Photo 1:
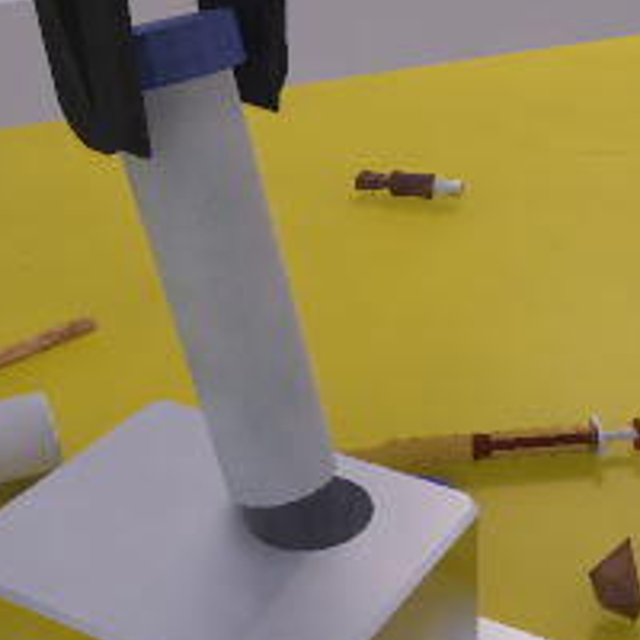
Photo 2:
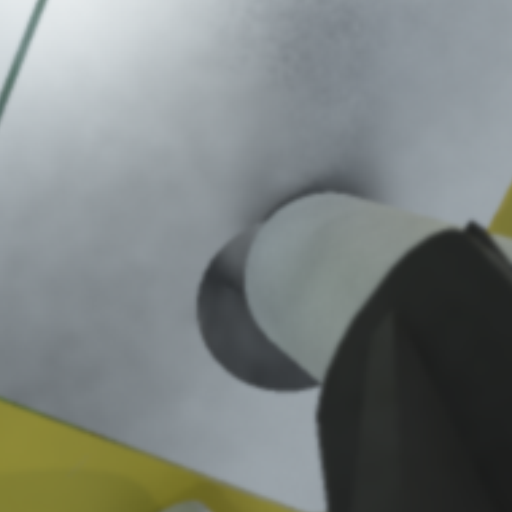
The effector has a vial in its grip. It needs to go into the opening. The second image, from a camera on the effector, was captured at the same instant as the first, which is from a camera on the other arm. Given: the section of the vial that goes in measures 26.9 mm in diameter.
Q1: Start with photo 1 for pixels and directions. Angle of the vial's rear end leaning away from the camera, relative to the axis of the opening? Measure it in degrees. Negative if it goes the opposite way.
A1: 10.6
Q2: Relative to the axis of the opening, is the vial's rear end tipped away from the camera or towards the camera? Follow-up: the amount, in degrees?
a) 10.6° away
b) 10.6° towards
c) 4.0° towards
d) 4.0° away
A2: a
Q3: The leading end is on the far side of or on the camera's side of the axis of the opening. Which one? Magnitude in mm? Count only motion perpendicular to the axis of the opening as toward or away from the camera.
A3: 6.9 mm to the far side
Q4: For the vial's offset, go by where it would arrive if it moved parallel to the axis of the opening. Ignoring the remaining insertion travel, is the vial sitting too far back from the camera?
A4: Yes.
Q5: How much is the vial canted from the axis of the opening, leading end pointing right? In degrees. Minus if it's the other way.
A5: 8.9
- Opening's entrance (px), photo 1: [309, 511]
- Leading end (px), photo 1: [284, 482]
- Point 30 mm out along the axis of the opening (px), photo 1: [298, 403]
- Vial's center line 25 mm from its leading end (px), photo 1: [256, 386]
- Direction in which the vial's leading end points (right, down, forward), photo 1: [0.19, 0.87, 0.46]
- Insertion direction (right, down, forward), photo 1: [0.01, 0.80, 0.60]
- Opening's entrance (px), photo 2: [289, 307]
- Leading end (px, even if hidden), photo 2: [325, 276]
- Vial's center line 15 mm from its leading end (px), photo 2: [352, 290]
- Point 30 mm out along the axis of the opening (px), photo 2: [309, 382]
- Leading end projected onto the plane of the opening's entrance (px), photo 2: [322, 267]
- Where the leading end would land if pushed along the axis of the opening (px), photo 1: [285, 496]
